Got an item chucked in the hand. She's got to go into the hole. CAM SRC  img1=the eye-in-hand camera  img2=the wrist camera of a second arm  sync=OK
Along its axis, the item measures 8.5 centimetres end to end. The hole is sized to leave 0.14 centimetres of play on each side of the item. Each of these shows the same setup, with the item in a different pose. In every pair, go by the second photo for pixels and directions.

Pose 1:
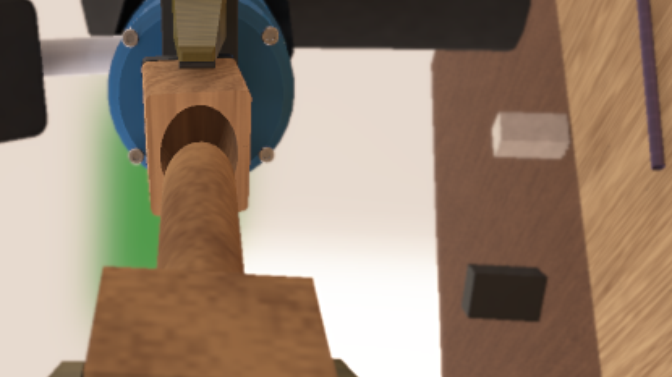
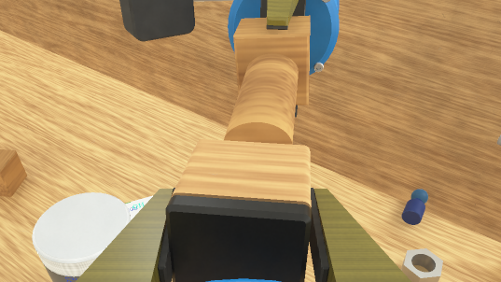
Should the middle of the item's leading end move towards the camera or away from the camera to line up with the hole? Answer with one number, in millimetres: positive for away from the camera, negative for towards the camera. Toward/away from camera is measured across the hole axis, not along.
1.7
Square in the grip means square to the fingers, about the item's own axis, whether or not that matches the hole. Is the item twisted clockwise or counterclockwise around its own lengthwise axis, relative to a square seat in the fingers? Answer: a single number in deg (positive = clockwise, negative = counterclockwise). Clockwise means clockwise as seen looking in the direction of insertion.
4
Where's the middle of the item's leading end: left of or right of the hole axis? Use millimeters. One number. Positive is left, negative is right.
0.5
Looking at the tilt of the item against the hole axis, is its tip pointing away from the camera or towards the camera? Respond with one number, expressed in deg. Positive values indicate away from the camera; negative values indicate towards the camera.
5
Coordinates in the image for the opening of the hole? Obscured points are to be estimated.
(251, 182)
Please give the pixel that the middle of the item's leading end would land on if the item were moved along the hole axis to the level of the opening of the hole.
(250, 176)

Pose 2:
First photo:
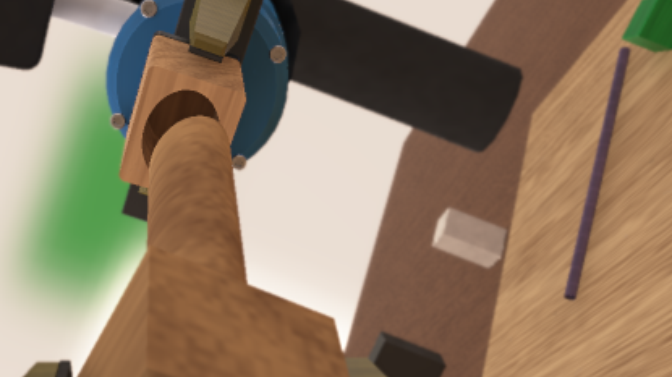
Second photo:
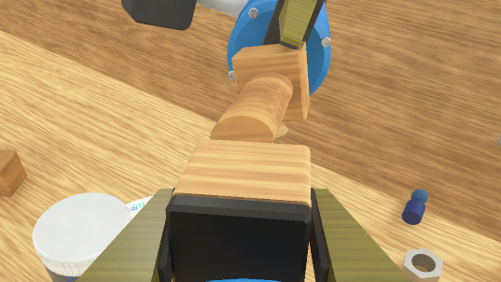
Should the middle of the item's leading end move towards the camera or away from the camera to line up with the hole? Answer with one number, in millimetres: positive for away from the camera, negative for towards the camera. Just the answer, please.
-1.6
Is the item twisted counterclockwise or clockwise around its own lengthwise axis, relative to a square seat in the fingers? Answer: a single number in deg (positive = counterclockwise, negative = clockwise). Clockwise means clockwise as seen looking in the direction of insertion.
-28
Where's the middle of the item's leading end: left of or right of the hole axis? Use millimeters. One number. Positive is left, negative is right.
6.0
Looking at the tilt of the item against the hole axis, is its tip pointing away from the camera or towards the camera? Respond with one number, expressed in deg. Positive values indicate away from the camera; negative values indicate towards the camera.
-2
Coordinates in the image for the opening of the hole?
(251, 182)
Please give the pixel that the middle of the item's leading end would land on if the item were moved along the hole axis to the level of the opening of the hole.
(229, 182)

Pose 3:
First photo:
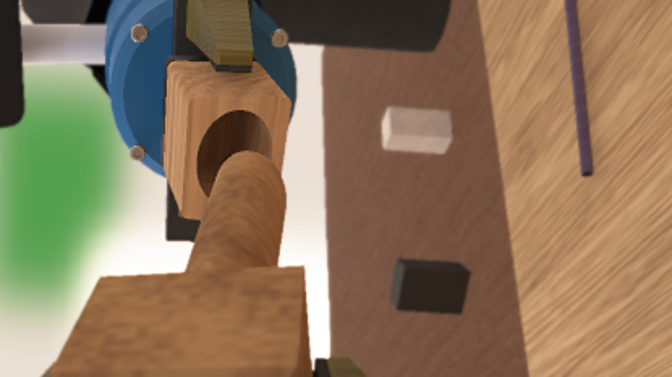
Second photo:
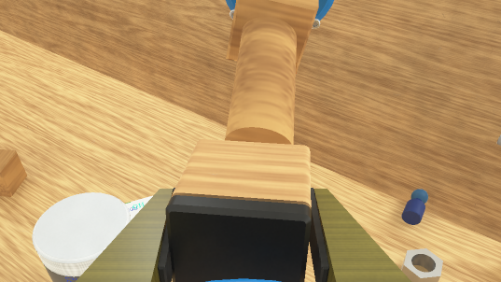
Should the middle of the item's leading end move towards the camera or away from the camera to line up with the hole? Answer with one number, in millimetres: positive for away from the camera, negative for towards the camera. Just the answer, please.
1.4
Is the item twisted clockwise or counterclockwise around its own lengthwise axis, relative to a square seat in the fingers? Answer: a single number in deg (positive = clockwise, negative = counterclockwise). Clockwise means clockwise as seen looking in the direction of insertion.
-7
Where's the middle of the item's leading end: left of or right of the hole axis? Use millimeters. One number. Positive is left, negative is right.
0.0
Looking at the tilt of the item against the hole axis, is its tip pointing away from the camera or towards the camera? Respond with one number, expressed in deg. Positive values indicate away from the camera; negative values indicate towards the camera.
20
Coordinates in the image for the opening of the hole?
(251, 182)
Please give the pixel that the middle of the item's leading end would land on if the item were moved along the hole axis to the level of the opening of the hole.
(252, 178)
